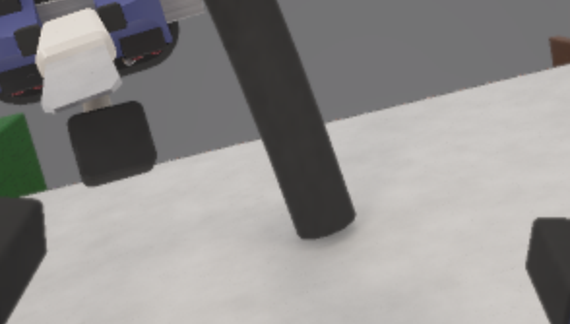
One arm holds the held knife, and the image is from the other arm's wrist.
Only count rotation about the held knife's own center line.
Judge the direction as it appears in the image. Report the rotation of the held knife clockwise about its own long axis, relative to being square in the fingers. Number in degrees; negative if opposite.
-3
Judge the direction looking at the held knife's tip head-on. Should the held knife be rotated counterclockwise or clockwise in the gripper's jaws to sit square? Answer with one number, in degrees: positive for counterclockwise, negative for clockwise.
-3
